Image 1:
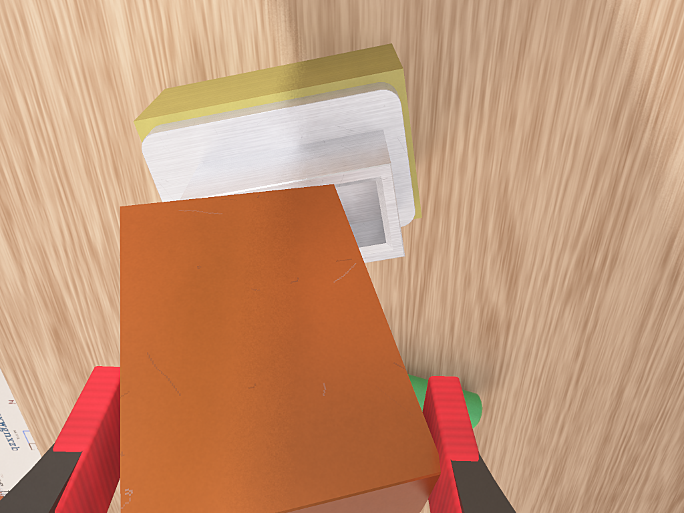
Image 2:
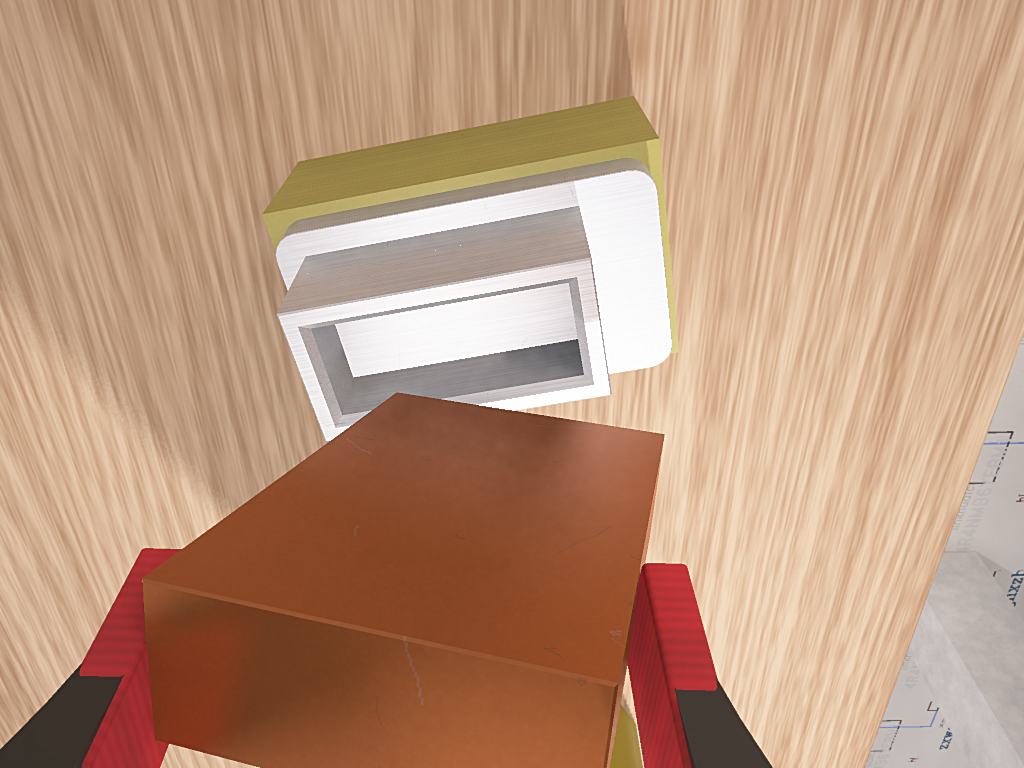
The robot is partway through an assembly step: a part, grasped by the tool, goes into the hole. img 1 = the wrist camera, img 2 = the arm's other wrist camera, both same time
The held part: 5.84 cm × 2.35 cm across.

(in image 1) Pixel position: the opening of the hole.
(295, 230)

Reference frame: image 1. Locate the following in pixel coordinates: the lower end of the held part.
(234, 224)

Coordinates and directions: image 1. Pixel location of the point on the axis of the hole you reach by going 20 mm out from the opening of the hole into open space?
(291, 262)

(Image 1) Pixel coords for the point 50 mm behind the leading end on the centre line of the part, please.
(262, 371)

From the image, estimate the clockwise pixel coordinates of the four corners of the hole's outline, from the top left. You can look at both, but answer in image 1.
(200, 214), (376, 183), (386, 246), (222, 273)

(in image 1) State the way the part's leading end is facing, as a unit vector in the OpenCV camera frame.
[-0.26, -0.73, 0.63]

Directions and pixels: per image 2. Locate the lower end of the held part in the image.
(521, 463)

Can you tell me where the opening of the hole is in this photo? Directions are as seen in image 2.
(449, 356)

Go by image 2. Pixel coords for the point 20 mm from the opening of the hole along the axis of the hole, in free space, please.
(444, 404)

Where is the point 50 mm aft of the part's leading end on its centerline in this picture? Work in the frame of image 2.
(451, 572)

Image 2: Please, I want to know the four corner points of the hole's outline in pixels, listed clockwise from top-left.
(309, 332), (569, 286), (584, 379), (341, 420)

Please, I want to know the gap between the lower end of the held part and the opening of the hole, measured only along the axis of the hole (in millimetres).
21.5 mm

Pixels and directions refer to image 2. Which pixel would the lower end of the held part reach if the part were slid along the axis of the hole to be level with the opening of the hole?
(519, 408)

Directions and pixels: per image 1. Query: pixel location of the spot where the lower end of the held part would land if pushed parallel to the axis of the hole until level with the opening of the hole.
(244, 192)

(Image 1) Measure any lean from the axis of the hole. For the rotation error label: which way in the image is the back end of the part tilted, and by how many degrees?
Right, 18°

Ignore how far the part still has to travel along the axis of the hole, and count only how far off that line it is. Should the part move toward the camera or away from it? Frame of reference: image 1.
away

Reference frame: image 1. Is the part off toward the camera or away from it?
toward

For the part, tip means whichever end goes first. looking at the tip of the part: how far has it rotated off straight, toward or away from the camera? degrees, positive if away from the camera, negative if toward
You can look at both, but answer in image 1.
-13°

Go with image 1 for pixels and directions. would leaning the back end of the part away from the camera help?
no

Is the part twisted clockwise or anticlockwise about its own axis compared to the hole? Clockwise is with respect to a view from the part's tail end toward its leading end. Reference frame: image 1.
Clockwise

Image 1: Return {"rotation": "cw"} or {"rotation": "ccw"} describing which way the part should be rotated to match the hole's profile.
{"rotation": "ccw"}

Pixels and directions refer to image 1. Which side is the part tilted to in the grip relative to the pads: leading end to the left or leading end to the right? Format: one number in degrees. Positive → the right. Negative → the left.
-15

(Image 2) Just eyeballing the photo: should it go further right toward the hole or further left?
It should go further left.

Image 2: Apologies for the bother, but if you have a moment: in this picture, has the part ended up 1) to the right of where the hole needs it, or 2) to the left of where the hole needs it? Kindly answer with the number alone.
1

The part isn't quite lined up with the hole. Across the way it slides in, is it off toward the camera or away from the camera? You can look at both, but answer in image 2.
away
